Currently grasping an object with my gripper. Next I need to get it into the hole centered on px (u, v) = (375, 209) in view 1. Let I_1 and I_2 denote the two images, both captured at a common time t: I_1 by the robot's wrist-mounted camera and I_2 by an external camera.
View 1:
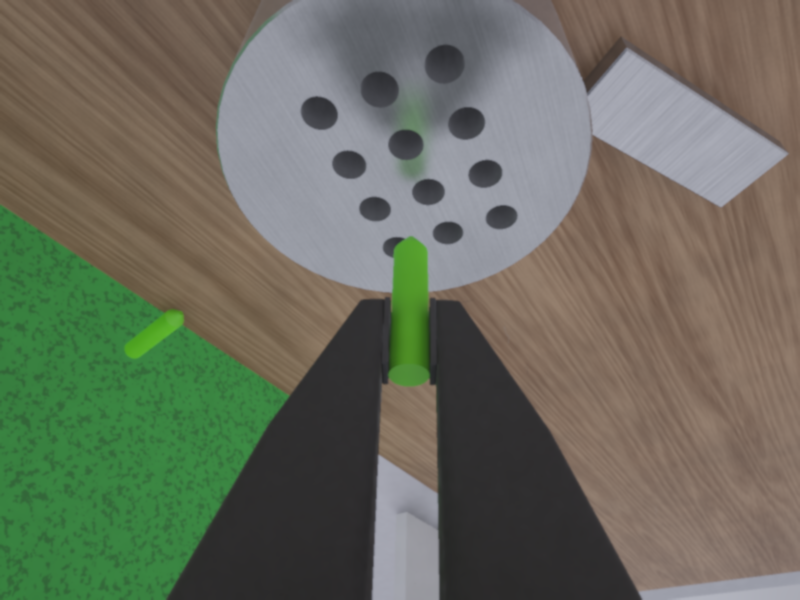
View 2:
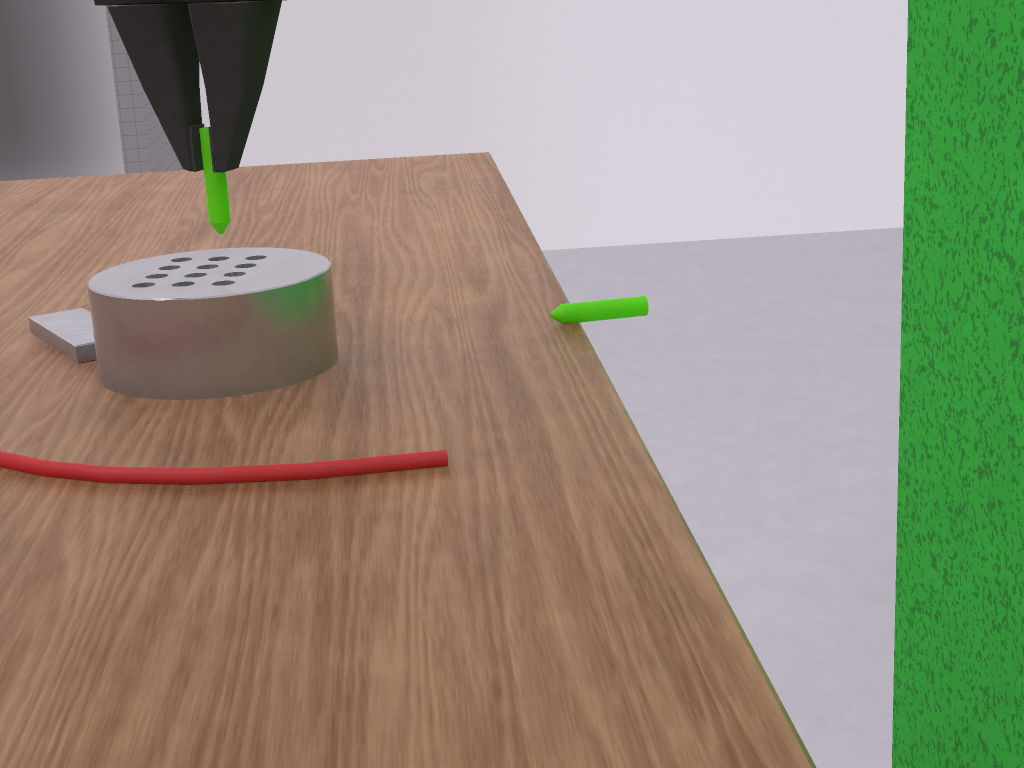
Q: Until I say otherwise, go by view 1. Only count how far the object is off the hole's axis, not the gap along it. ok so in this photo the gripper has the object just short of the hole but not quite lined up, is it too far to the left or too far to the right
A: too far to the right
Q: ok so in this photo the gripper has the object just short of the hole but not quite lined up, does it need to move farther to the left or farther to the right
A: farther to the left
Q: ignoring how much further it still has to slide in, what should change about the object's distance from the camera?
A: make it farther
